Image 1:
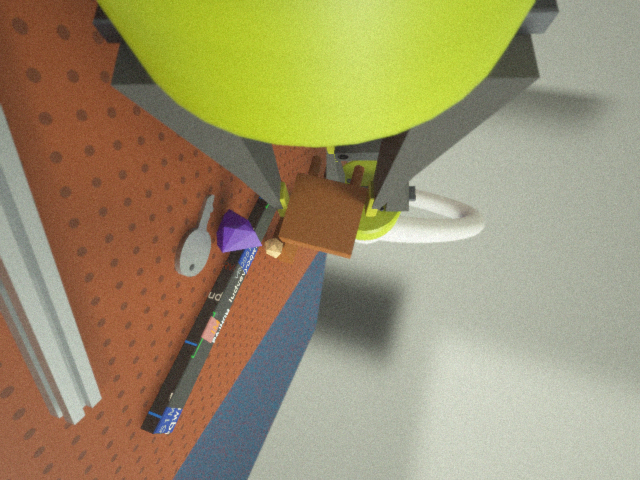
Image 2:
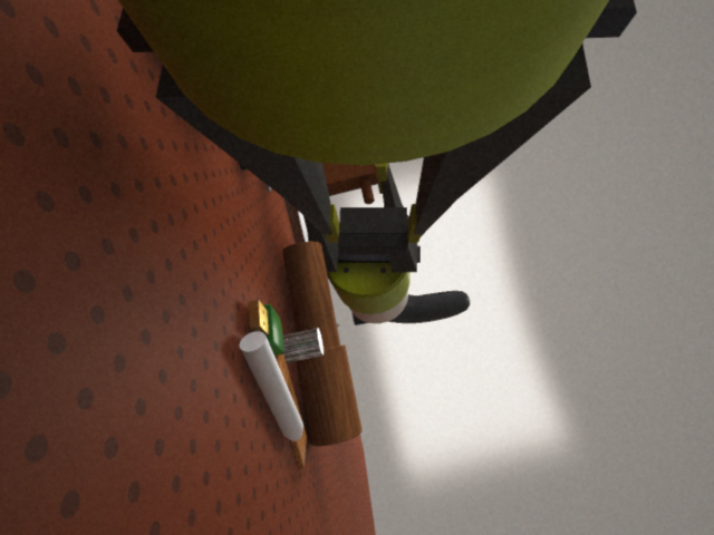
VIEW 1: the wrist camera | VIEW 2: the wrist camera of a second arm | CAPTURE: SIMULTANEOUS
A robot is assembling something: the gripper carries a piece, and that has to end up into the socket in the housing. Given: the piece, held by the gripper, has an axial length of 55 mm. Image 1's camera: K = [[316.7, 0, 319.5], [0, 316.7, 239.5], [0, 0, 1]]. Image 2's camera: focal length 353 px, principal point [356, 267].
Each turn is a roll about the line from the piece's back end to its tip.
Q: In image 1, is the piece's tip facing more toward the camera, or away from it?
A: away
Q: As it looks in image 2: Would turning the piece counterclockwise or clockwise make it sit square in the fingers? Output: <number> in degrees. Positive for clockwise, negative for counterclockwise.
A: -1
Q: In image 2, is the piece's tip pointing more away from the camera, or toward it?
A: toward
